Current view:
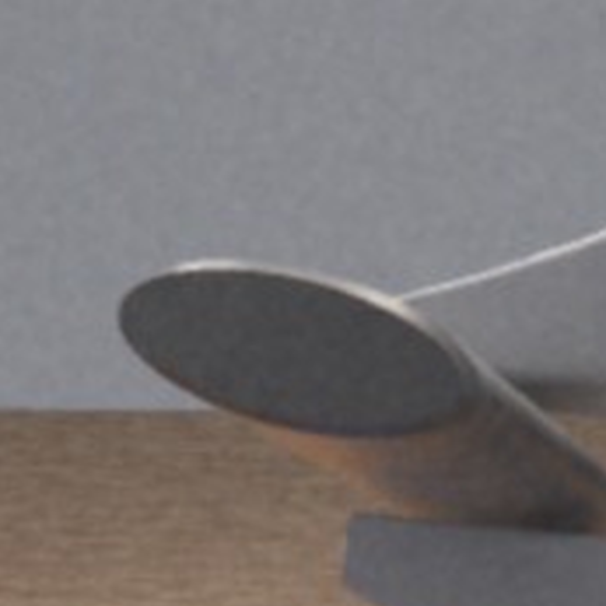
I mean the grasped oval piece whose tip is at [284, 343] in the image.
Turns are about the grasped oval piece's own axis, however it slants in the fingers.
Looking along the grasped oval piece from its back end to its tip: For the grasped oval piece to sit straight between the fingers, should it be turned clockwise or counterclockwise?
Clockwise
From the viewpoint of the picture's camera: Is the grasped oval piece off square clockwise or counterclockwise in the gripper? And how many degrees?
10 degrees clockwise
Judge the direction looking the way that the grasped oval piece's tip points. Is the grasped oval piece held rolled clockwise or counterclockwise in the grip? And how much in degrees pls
10 degrees counterclockwise
